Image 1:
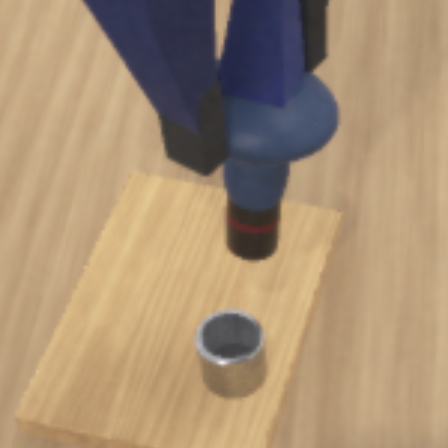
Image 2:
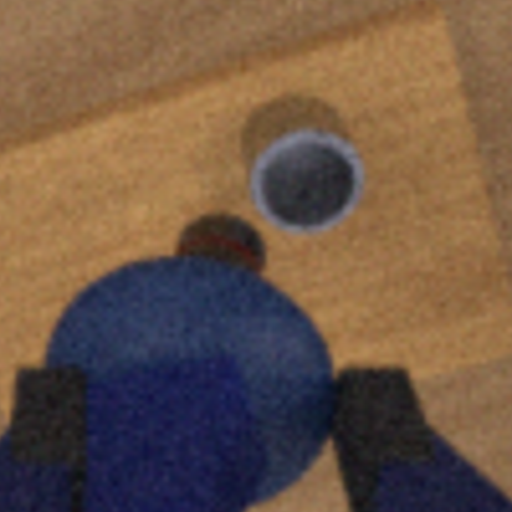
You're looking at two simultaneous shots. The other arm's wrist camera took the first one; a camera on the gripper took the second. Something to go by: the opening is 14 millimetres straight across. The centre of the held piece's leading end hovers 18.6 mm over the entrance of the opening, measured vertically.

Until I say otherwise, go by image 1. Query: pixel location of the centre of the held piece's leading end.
(251, 244)
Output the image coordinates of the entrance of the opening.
(229, 335)
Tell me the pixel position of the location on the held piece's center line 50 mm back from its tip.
(262, 42)
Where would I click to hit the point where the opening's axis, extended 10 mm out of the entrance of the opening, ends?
(225, 309)
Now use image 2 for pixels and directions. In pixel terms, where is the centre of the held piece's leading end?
(221, 251)
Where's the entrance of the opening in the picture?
(307, 184)
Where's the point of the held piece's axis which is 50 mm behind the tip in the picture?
(169, 463)
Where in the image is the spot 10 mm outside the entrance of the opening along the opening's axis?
(317, 213)
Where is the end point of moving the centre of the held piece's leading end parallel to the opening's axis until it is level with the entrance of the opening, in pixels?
(211, 194)
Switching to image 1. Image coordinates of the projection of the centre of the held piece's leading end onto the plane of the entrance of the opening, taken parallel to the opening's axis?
(257, 295)
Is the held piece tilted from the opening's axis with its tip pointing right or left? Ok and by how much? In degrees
left, 7.4°
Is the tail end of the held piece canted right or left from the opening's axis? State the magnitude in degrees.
right, 7.4°
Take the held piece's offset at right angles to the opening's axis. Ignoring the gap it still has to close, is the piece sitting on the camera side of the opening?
No
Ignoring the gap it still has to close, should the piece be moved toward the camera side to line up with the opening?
Yes
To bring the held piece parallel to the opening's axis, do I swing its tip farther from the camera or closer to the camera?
farther
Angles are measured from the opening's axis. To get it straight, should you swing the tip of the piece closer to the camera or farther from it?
farther
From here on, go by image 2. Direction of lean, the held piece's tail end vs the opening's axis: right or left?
left
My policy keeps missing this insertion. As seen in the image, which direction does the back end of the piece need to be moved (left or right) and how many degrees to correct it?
Right, 10.3 degrees
